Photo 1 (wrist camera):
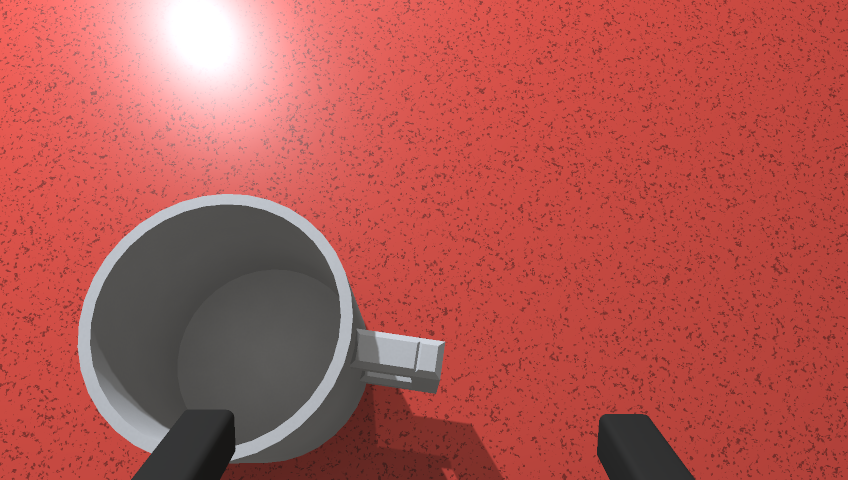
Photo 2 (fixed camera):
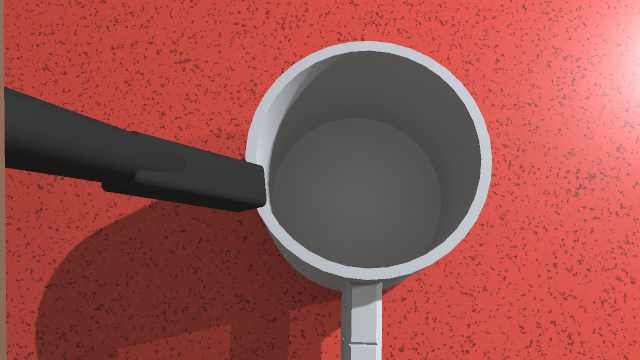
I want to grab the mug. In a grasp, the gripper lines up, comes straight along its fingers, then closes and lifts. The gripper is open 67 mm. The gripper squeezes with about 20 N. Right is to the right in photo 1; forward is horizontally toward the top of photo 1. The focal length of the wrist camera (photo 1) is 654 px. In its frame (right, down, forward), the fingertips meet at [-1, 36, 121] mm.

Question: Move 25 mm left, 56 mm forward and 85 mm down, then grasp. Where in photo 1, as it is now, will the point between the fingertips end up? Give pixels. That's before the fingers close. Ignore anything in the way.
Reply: [343, 270]

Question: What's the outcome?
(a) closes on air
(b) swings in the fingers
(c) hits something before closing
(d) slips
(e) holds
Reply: e

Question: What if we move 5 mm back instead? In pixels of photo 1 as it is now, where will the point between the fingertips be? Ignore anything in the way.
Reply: [416, 463]

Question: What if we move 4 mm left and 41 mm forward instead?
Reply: [398, 224]

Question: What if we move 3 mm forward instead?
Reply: [416, 415]

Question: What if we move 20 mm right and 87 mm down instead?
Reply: [482, 444]

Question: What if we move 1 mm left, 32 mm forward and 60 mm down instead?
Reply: [413, 325]
